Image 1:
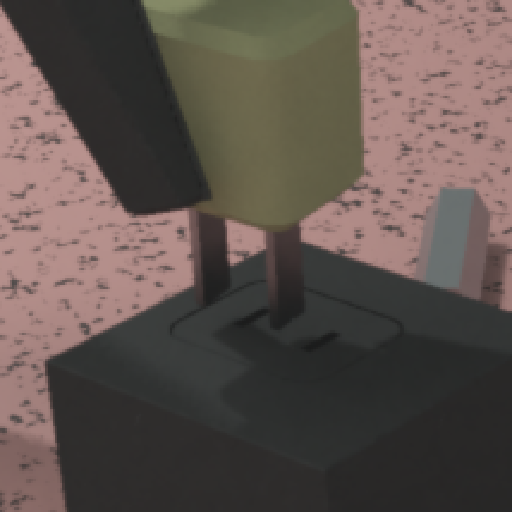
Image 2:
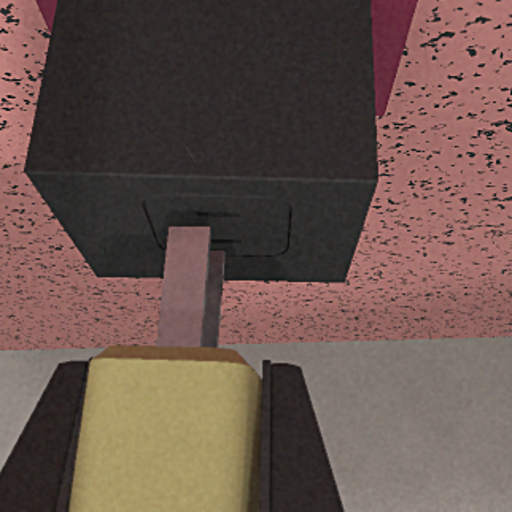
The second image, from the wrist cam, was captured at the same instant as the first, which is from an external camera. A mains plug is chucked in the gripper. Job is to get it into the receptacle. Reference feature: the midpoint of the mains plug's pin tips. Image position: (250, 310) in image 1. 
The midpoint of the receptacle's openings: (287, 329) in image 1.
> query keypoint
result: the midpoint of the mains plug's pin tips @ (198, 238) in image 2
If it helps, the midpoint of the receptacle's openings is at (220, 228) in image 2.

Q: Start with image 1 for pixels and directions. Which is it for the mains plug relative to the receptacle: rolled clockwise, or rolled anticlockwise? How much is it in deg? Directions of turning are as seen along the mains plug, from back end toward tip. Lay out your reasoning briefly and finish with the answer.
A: Across its tip, its midline runs from (209, 296) to (292, 323)
Matched to the receptacle, that would run from (213, 294) to (288, 325)
So it's rolled about 6° anticlockwise
Final answer: 6° anticlockwise

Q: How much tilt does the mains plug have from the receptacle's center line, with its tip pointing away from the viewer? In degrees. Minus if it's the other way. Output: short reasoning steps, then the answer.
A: Tip at (250, 310)
30 mm back along its center line: (236, 110)
If it were straight, that would be at (232, 106)
The difference has a component of 3.9 px toward the viewer
At about 2.86 px/mm, that's 3.9 / 2.86 = 1.4 mm
Its back end leans asin(1.4 / 30) = 3° that way, so its tip points away from the viewer
Final answer: 3

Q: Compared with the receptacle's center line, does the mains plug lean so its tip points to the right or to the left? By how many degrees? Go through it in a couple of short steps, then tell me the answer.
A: Tip at (250, 310)
30 mm back along its center line: (236, 110)
If it were straight, that would be at (232, 106)
The difference has a component of 3.9 px to the right
At about 7.6 px/mm, that's 3.9 / 7.6 = 0.5 mm
Its back end leans asin(0.5 / 30) = 1° that way, so its tip points to the left
Final answer: 1° left

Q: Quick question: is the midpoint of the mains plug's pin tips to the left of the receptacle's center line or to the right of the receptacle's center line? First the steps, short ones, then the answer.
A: Tip at (250, 310), receptacle at (287, 329)
Gap along the axis ≈ 3.1 mm
Pushed straight in, it lands at (252, 329)
Its miss has a component of 34.7 px to the left
Scale that way ≈ 7.15 px/mm
Offset = 34.7 / 7.15 = 4.9 mm
Final answer: Left

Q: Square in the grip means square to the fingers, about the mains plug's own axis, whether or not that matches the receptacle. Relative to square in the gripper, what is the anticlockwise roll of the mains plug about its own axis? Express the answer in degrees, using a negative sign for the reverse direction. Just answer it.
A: 7
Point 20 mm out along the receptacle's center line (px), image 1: (276, 197)
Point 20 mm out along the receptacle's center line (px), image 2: (212, 351)
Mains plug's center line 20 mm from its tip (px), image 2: (186, 367)
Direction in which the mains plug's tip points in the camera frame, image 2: [0.04, -0.90, 0.42]
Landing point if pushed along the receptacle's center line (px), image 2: (200, 219)
